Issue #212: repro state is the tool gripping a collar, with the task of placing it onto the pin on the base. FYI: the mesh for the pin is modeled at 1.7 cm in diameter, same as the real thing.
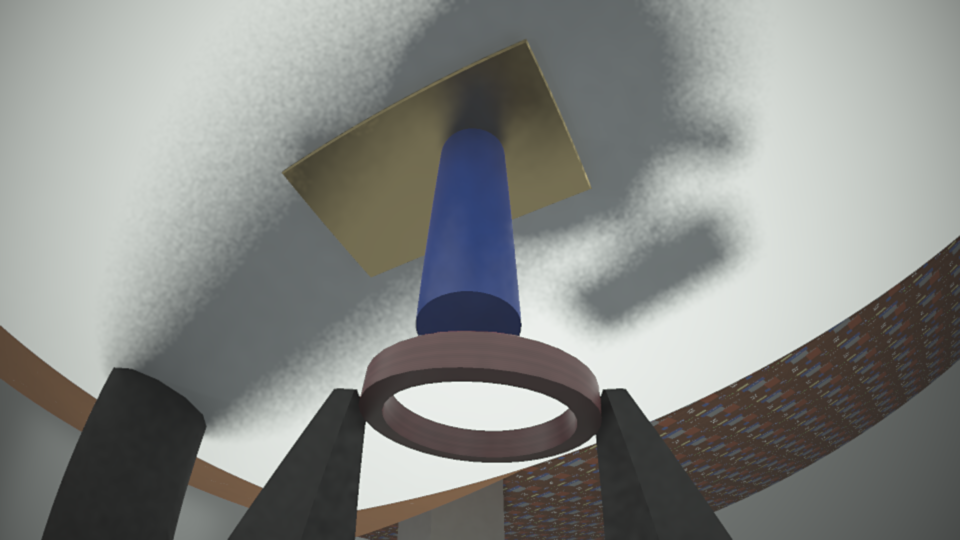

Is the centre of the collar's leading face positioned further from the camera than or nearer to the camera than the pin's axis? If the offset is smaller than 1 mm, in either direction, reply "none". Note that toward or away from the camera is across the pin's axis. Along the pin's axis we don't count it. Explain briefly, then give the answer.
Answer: Leading end at (481, 396), pin at (468, 328)
Gap along the axis ≈ 11.3 mm
Pushed straight on, it lands at (481, 336)
Its miss has a component of 7.8 px further from the camera
Scale that way ≈ 3.95 px/mm
Offset = 7.8 / 3.95 = 2.0 mm
Answer: further
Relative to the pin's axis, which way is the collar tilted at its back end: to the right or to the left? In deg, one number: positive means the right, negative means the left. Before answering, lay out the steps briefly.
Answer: Leading end at (481, 396)
10 mm back along its center line: (476, 460)
If it were straight, that would be at (481, 458)
The difference has a component of 5.1 px to the left
At about 7.46 px/mm, that's 5.1 / 7.46 = 0.7 mm
Its back end leans asin(0.7 / 10) = 4° that way, so its leading end points to the right
Answer: -4
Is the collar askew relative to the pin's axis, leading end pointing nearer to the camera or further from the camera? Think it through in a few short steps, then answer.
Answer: If it were straight, the collar would be seen about 59° from end-on
It's seen about 64° from end-on
Its back end leans 64 - 59 = 5° further from the camera, so its leading end points nearer to the camera
Answer: nearer
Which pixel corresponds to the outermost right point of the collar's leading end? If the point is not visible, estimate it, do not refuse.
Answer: (595, 400)
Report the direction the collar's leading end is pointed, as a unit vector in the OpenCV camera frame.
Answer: [0.07, -0.73, 0.68]
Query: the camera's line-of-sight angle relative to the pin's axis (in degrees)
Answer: 50
